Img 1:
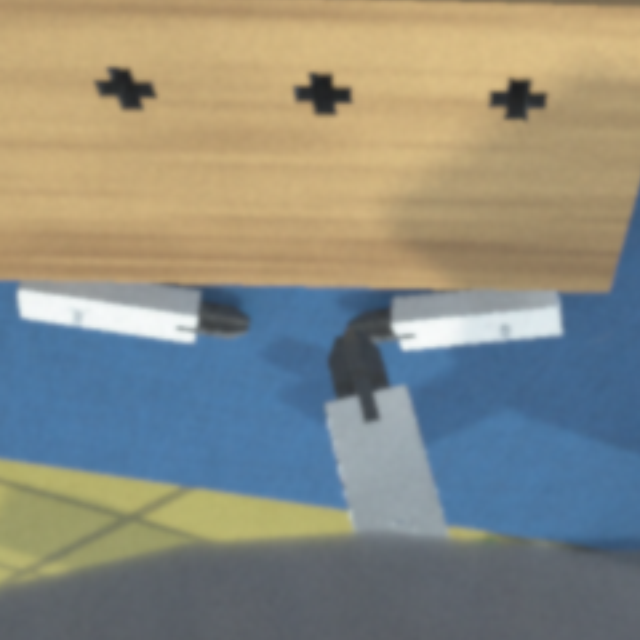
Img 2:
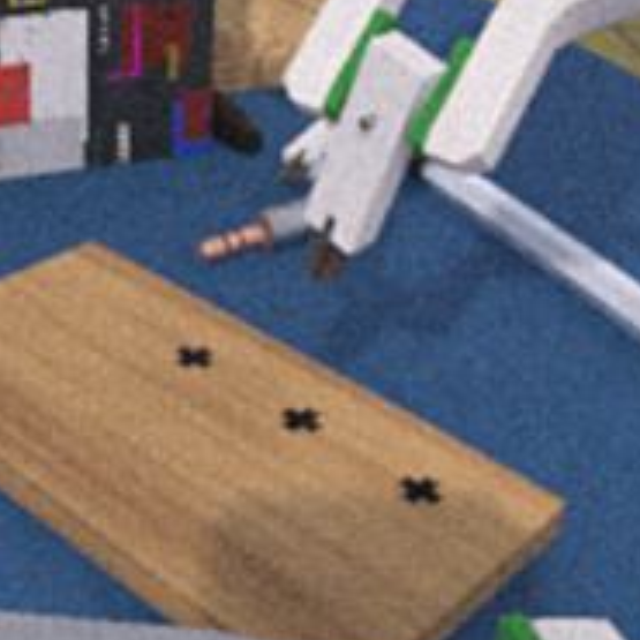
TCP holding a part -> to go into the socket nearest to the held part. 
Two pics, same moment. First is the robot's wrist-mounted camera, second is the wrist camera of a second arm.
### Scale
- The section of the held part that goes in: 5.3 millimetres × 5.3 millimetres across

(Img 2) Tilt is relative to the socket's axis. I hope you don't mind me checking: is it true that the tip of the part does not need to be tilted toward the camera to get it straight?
No

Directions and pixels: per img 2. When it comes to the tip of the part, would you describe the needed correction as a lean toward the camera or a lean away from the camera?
Toward

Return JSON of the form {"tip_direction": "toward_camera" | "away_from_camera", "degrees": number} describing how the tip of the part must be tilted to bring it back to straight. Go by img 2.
{"tip_direction": "toward_camera", "degrees": 10}

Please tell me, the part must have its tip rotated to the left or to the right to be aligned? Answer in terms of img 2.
To the right.

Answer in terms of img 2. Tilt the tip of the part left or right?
Right

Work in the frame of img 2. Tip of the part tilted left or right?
Left

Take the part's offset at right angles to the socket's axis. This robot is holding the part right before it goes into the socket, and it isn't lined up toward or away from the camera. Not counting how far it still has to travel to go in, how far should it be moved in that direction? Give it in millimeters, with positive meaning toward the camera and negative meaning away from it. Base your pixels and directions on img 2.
-7 mm
